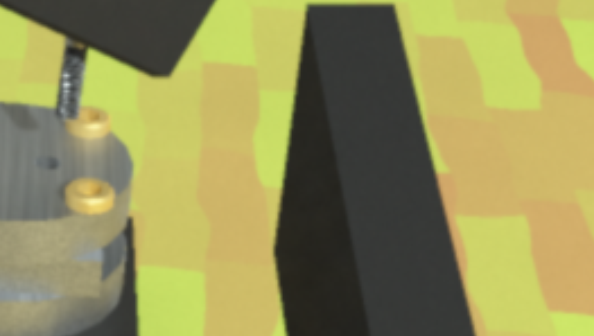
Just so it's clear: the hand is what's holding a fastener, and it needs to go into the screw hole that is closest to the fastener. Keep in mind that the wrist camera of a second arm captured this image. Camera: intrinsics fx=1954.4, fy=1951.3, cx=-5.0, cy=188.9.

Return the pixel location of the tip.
(66, 116)

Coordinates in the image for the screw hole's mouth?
(47, 162)

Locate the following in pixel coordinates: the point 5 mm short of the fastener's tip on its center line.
(71, 77)

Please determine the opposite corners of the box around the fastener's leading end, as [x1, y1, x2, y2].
[53, 111, 78, 121]

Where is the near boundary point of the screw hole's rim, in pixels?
(47, 169)

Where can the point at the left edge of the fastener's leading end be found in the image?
(53, 114)

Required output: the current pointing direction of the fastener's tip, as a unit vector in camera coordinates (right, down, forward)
[-0.12, 0.91, 0.41]

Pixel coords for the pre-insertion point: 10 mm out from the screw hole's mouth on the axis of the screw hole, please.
(52, 89)

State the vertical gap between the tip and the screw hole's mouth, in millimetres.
6.5 mm

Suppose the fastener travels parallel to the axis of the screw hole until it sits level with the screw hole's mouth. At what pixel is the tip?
(62, 163)

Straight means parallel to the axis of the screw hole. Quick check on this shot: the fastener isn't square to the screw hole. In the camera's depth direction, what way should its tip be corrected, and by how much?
Away from the camera, 6°

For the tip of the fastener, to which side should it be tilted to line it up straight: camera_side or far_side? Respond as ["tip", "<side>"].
["tip", "far_side"]

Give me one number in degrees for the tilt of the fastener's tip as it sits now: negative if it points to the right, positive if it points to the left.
+4°

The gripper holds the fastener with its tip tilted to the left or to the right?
The tip is tilted to the left.

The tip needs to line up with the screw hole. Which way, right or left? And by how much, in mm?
left, 1.8 mm

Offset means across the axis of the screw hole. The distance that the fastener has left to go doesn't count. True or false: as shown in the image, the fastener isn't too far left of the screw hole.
True
